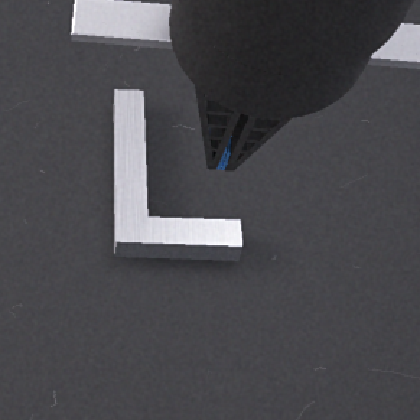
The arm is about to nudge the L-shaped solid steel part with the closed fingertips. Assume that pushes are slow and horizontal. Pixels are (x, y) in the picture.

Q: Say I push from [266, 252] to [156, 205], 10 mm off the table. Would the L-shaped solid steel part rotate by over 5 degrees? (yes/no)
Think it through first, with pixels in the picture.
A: In the picture, it goes mostly left.
The center of mass is at [148, 190].
The push's line passes below the center of mass.
Pushing left, below the center of mass, turns it clockwise.
Answer: yes
